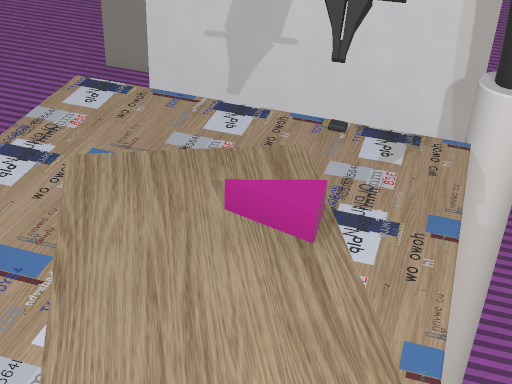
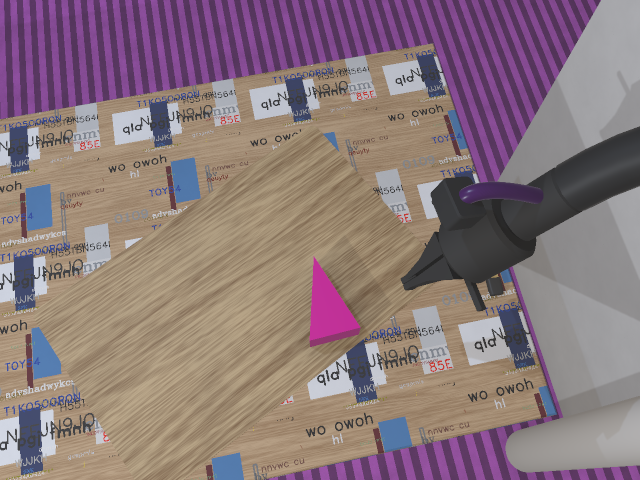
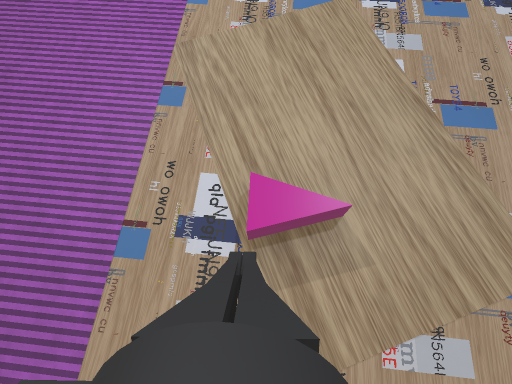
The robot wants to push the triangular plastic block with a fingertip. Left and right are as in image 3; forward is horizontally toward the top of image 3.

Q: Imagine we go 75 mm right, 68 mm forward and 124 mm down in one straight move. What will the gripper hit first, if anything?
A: The triangular plastic block
